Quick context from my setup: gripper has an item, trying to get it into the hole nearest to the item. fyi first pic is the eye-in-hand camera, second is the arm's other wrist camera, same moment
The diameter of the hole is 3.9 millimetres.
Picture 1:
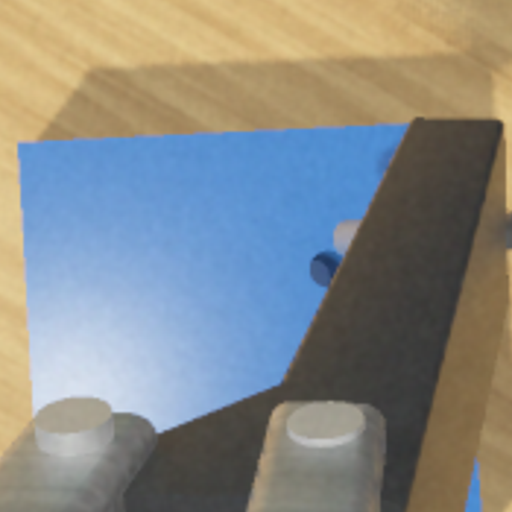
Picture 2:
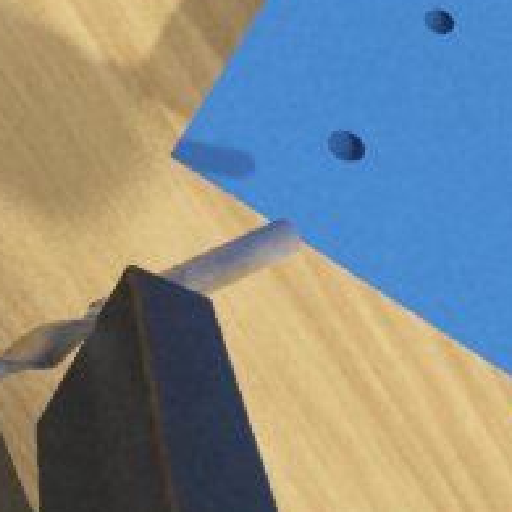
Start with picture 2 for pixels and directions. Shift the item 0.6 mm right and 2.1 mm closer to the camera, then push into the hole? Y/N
No. Swing the item's tail end 24 degrees right and 7 degrees farther from the camera, pivoting on its leading end. Then make that move, and guide it straight in.
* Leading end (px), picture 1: [346, 238]
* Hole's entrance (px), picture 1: [328, 269]
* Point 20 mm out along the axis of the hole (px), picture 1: [354, 255]
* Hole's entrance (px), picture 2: [346, 146]
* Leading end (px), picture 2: [287, 236]
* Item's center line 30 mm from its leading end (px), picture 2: [57, 342]
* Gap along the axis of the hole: 12.5 mm
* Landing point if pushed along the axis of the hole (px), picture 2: [333, 156]
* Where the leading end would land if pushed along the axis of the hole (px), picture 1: [330, 248]
